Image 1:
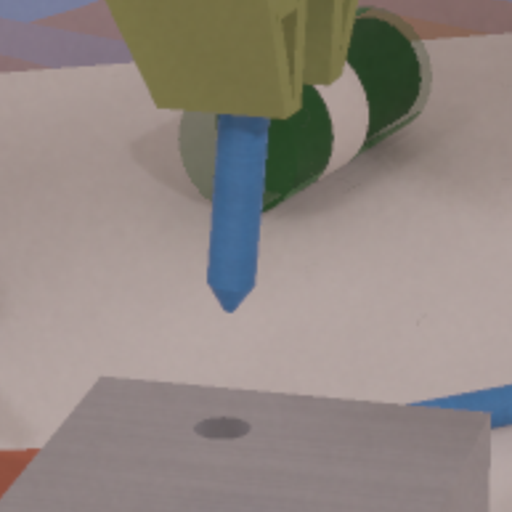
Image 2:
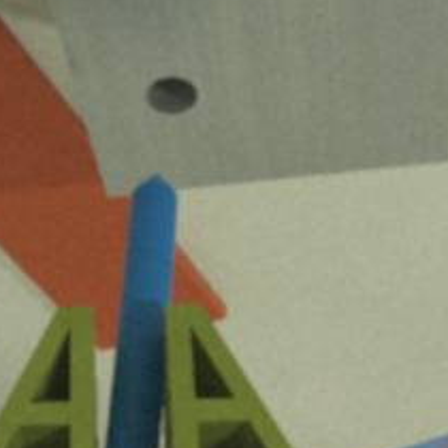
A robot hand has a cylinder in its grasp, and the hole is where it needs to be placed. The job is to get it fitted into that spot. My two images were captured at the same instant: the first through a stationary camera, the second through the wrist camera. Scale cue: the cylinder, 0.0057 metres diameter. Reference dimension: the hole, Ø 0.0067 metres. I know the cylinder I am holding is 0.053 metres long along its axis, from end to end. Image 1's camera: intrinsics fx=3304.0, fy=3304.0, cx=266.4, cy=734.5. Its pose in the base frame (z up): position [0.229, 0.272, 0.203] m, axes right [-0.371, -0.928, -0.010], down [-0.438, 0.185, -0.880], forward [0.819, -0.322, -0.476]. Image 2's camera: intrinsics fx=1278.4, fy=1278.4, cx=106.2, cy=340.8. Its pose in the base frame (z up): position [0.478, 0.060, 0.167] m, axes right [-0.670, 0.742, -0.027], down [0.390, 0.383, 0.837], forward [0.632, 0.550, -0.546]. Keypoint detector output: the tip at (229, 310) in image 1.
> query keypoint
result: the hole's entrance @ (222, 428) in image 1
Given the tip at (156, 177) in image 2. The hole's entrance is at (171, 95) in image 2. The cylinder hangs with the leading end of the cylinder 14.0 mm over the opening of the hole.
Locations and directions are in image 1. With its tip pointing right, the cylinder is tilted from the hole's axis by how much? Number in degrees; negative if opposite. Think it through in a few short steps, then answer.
Tip at (229, 310)
20 mm back along its center line: (241, 143)
If it were straight, that would be at (226, 144)
The difference has a component of 15.5 px right
At about 8.84 px/mm, that's 15.5 / 8.84 = 1.8 mm
Its tail end leans asin(1.8 / 20) = 5° that way, so its tip points left
Answer: -5
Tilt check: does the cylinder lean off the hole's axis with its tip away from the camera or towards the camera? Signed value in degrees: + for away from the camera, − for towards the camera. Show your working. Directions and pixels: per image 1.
If it were straight, the cylinder would be seen about 69° from end-on
It's seen about 70° from end-on
Its tail end leans 70 - 69 = 1° away from the camera, so its tip points towards the camera
Answer: -1
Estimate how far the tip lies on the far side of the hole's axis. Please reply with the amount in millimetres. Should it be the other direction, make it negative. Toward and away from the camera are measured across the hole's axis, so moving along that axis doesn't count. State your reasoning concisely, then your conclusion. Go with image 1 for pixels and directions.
Image 1: tip at (229, 310), hole at (222, 428)
Image 2: tip at (156, 177), hole at (171, 95)
Let g be the gap along the axis, d the offset away from image 1's camera, and s the offset to the right in image 1
s ≈ 1.0 mm
In image 1 it looks 13.5 mm out along the axis: 0.92 g + 0.39 d = 13.5
In image 2 it looks -1.8 mm across the axis (right is positive): -0.91 d - 0.42 s = -1.8
Solving: g = 14.0 mm, d = 1.5 mm
Answer: 1.5
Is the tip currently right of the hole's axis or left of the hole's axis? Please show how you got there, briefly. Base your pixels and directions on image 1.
Tip at (229, 310), hole at (222, 428)
Gap along the axis ≈ 14.0 mm
Pushed straight in, it lands at (230, 422)
Its miss has a component of 8.4 px right
Scale that way ≈ 8.5 px/mm
Offset = 8.4 / 8.5 = 1.0 mm
Answer: Right
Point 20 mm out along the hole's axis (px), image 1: (219, 267)
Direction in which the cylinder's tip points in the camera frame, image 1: [-0.08, 0.89, 0.45]
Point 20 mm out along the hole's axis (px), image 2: (171, 216)
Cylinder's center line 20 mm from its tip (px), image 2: (145, 304)
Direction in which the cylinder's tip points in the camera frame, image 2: [0.09, -0.80, 0.60]
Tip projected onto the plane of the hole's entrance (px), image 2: (157, 94)
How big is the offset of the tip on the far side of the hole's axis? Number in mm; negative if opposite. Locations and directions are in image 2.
-0.2
